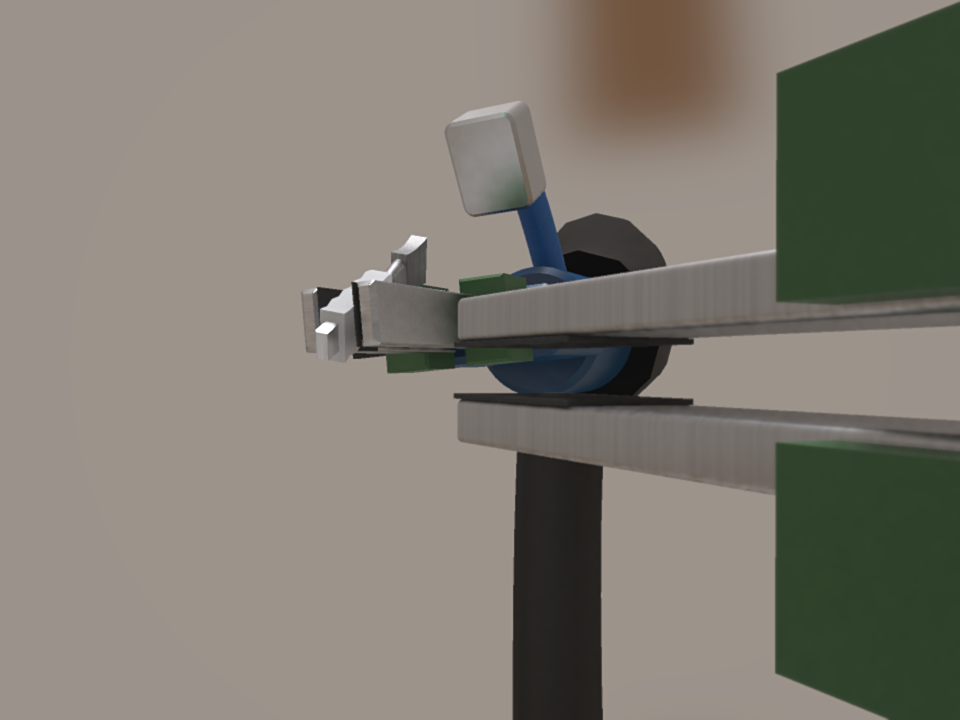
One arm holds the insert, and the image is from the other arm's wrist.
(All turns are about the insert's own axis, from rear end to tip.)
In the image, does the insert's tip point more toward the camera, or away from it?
Toward

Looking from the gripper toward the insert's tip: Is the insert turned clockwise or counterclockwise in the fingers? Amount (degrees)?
18° counterclockwise

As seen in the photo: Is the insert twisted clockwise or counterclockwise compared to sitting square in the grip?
Clockwise

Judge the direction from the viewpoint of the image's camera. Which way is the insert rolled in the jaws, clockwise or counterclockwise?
Clockwise

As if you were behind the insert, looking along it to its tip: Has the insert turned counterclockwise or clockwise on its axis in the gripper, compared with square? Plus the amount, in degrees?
18° counterclockwise
